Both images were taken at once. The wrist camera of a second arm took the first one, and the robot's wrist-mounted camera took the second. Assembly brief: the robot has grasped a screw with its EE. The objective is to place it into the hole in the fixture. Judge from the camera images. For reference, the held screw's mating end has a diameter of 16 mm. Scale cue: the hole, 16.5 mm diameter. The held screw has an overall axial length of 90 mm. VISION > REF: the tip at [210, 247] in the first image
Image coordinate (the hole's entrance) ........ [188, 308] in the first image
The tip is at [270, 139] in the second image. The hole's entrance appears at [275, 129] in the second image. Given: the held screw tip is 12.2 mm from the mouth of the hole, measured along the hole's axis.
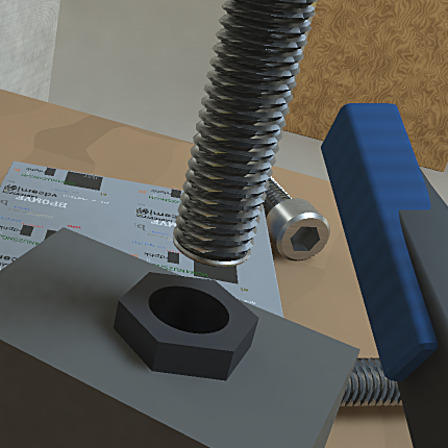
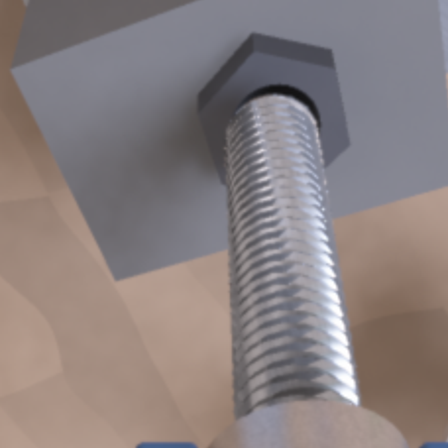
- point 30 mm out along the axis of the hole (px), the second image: [285, 227]
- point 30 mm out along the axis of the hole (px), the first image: [219, 177]
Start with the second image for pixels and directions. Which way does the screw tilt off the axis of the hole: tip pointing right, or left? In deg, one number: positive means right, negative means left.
0
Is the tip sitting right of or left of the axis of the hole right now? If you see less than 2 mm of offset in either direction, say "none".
none
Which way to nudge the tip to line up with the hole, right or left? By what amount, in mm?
0.9 mm right
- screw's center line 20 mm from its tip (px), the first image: [231, 158]
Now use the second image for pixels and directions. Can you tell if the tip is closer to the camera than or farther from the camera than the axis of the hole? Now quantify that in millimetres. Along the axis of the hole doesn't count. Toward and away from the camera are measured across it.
5.2 mm closer
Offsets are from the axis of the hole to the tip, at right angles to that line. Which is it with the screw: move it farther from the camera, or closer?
Move it farther from the camera, 5.2 mm.
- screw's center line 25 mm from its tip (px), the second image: [279, 227]
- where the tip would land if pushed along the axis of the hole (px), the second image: [267, 102]
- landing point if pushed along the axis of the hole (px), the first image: [198, 297]
